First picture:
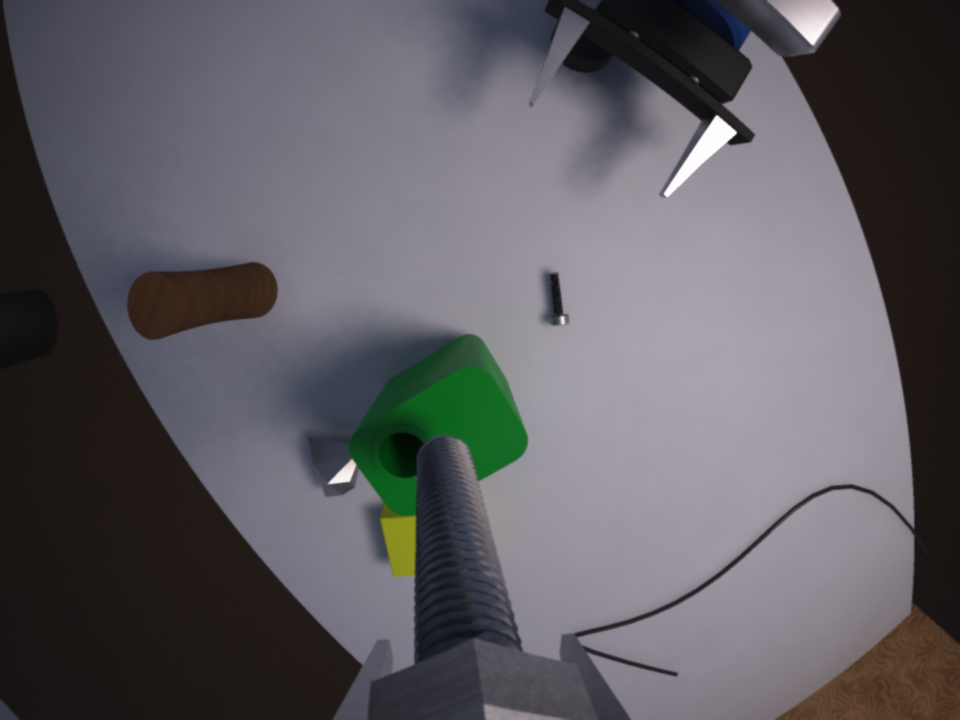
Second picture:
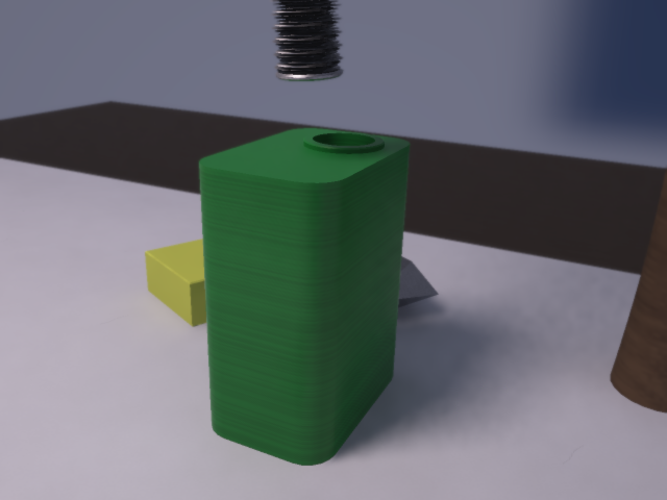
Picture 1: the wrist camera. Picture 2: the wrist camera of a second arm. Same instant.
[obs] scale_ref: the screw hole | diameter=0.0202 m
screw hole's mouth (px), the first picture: [403, 455]
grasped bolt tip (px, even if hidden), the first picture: [444, 459]
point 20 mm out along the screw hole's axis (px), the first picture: [396, 476]
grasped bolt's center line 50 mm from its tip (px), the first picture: [453, 534]
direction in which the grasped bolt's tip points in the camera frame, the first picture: [-0.11, -0.20, 0.97]
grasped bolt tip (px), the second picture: [309, 76]
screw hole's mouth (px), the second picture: [343, 139]
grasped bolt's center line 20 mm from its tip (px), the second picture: [305, 1]
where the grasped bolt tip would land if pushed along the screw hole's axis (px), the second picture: [308, 149]
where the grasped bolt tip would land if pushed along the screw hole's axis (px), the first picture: [446, 438]
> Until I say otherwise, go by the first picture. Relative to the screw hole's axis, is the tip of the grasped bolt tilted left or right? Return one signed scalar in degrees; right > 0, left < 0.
-4.5
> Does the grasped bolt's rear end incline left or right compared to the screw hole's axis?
right
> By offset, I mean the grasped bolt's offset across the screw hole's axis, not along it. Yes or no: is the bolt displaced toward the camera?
Yes
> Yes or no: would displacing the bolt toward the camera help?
No
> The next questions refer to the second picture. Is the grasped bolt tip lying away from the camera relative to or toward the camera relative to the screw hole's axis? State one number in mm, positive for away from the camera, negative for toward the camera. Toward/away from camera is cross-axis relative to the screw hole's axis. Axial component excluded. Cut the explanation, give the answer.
-15.8
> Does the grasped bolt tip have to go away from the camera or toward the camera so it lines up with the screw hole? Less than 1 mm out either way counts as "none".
away
